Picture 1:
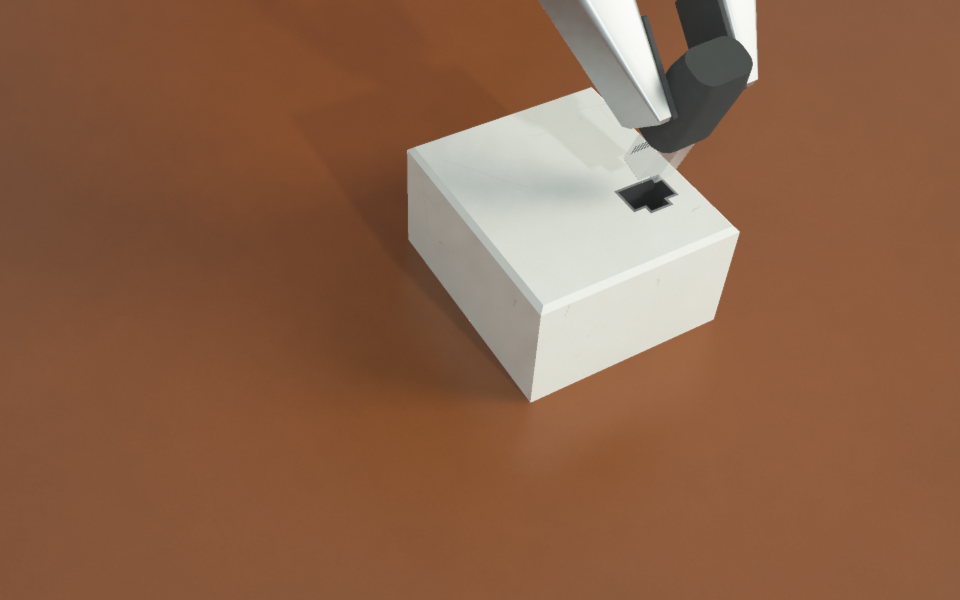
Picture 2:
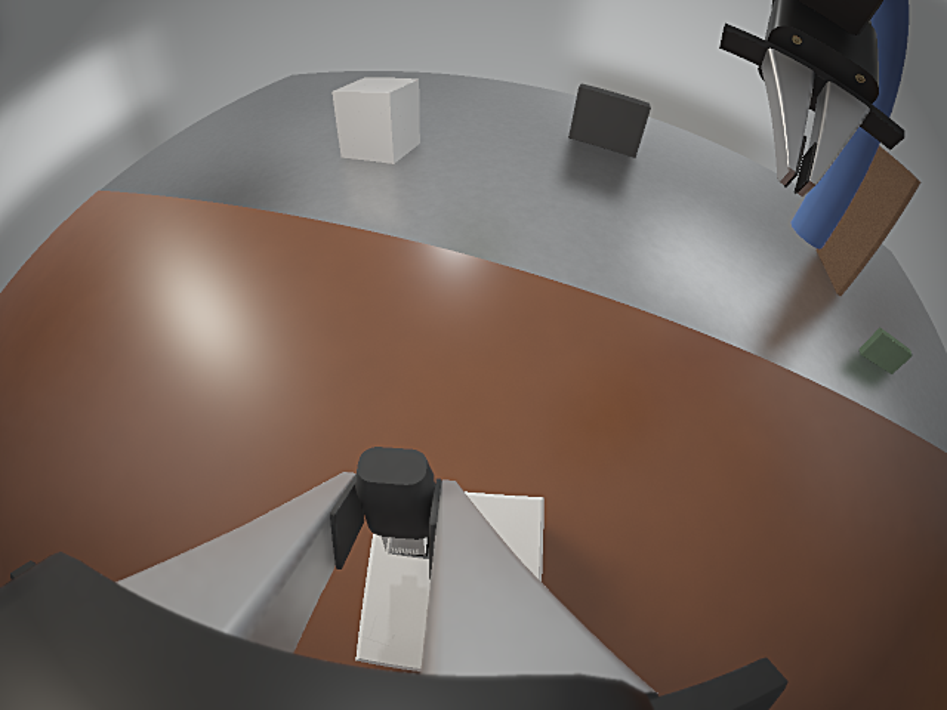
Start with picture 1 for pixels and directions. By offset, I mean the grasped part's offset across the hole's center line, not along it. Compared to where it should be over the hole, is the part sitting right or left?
left
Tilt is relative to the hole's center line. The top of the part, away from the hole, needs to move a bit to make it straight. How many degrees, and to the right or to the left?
15° to the left
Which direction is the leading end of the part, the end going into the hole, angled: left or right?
left
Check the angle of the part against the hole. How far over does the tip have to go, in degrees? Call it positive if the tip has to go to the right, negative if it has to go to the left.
+15°
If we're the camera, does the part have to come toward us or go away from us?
toward us
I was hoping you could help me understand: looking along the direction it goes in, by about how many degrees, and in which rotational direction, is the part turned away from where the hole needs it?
3° counterclockwise
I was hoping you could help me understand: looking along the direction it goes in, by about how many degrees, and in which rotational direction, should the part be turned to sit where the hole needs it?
3° clockwise
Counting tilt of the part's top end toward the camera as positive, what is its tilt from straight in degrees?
14°
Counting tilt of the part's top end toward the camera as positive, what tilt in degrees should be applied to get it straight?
-14°
